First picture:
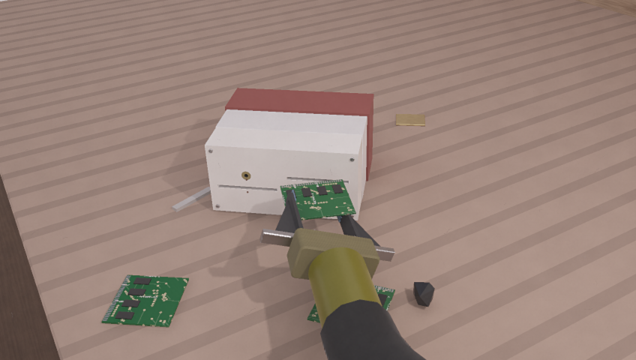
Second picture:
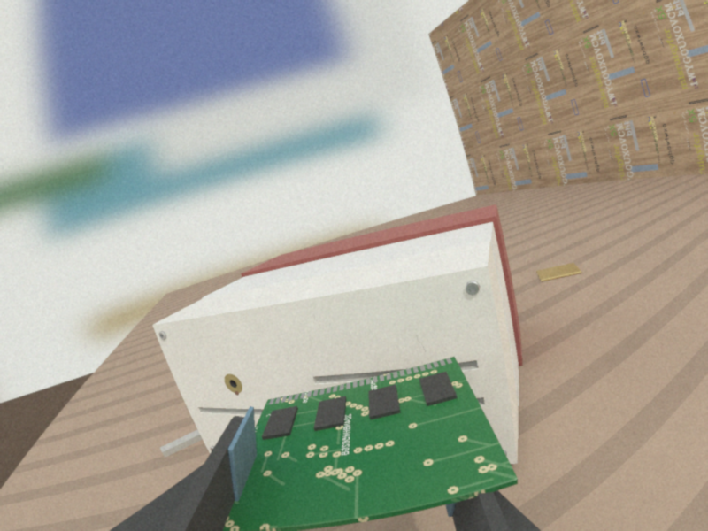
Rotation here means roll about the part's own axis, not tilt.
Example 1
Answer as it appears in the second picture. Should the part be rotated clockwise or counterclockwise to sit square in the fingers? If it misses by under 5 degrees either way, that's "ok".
clockwise

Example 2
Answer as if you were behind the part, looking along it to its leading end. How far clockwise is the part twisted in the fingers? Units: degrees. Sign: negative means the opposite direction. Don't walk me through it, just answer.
-18

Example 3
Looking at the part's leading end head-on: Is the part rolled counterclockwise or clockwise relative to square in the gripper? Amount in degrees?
18 degrees clockwise
